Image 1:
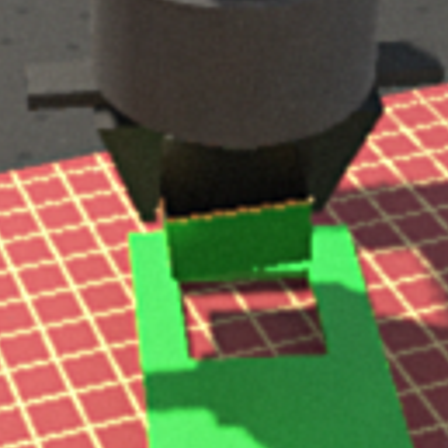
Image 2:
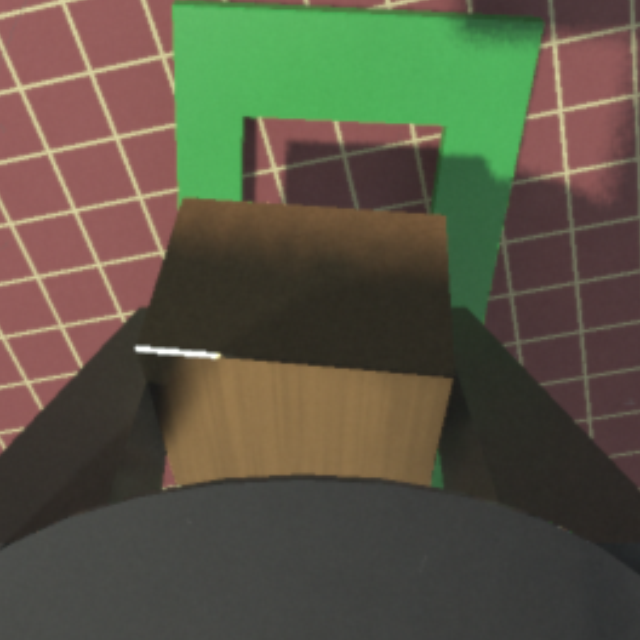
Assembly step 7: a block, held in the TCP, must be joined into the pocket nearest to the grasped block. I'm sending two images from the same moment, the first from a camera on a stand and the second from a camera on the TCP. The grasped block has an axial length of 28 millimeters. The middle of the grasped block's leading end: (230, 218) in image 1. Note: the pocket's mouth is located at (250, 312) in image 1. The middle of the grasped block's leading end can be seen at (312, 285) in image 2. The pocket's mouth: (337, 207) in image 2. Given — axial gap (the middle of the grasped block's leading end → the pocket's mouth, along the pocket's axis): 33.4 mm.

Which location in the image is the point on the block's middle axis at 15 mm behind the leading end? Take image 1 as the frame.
(227, 186)
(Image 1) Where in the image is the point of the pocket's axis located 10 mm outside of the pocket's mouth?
(251, 287)
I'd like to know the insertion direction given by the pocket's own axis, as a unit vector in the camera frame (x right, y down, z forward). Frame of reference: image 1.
[0.05, 0.88, 0.47]
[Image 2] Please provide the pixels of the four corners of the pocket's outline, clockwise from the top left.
(242, 116), (447, 125), (422, 288), (239, 280)
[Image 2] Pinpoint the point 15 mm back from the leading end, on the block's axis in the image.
(304, 359)
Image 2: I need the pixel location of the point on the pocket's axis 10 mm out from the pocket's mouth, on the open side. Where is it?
(339, 233)
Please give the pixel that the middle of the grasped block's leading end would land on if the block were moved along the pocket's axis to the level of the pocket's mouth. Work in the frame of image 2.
(311, 187)
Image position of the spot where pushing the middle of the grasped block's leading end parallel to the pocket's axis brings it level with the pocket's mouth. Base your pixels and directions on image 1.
(229, 303)
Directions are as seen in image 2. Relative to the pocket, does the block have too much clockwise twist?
No.
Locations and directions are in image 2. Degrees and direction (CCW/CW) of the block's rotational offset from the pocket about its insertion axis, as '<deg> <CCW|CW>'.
3 CCW
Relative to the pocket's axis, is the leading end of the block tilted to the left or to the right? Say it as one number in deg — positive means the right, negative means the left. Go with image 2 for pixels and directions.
7
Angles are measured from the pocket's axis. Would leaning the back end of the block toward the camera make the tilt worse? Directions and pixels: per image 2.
No
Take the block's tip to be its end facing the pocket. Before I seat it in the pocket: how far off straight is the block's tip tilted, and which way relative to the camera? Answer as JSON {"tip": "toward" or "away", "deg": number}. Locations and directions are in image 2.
{"tip": "toward", "deg": 14}
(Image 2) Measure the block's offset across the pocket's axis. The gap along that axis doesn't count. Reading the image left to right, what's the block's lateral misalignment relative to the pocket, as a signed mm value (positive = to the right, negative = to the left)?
-6 mm
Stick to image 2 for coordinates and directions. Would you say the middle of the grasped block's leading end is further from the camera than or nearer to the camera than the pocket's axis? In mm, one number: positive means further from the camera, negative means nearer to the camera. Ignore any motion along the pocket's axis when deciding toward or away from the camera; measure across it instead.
-6
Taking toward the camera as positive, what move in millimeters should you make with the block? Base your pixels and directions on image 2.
-6 mm
